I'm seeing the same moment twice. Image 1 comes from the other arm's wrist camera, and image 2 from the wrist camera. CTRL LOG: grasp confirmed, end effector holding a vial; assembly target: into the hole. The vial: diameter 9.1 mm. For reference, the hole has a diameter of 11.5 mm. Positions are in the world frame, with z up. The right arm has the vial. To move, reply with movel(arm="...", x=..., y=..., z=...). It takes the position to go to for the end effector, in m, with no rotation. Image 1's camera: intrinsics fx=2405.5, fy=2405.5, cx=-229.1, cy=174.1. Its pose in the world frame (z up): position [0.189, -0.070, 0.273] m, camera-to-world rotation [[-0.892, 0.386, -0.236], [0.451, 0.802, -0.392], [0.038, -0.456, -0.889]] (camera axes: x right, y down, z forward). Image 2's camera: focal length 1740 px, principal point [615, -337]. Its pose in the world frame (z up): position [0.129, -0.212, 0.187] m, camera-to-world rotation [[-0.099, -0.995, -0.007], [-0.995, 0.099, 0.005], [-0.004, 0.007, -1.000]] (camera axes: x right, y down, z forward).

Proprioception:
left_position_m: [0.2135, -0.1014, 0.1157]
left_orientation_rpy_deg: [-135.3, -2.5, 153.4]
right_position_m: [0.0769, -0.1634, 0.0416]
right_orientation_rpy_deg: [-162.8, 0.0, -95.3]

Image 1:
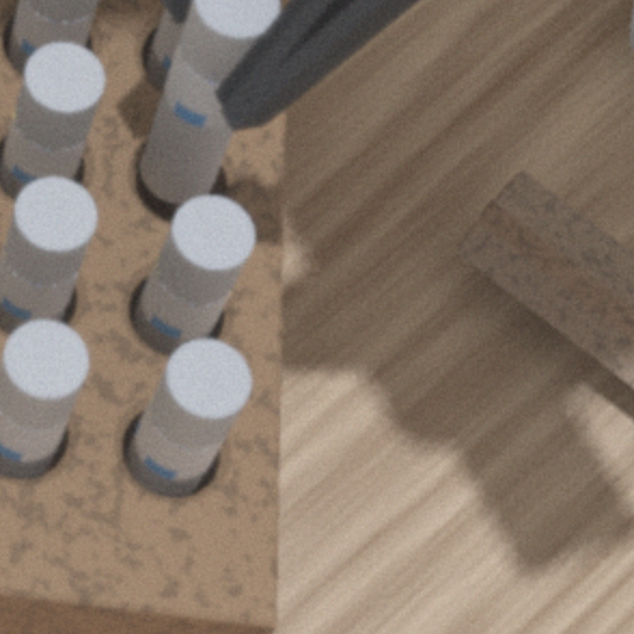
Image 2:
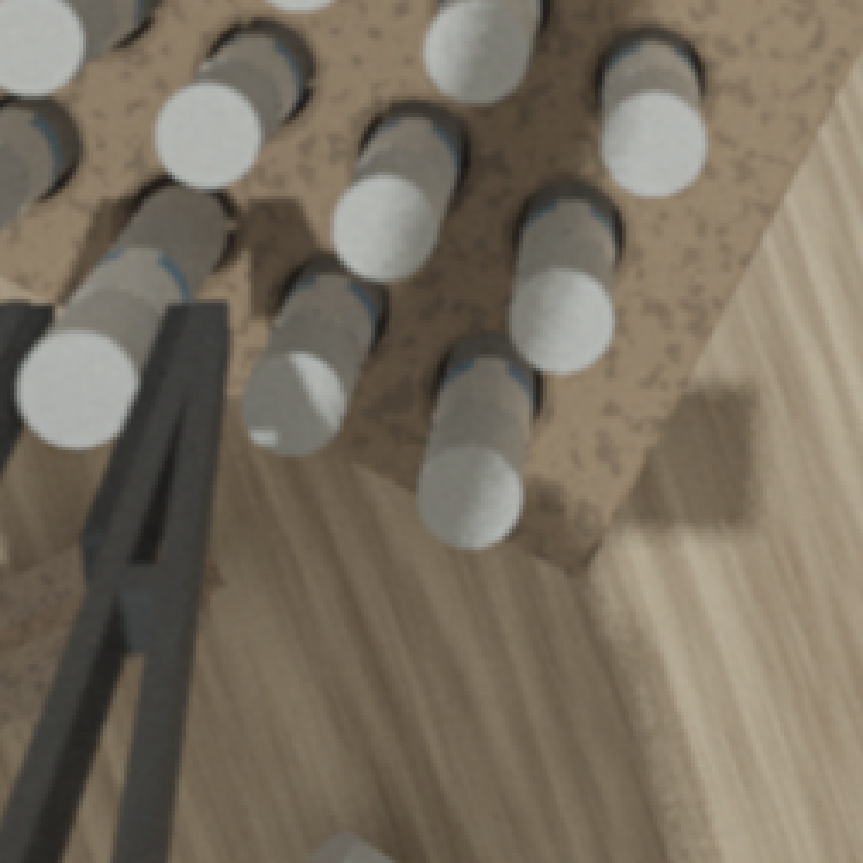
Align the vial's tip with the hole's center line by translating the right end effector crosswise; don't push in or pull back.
movel(arm="right", x=0.0764, y=-0.1626, z=0.0416)
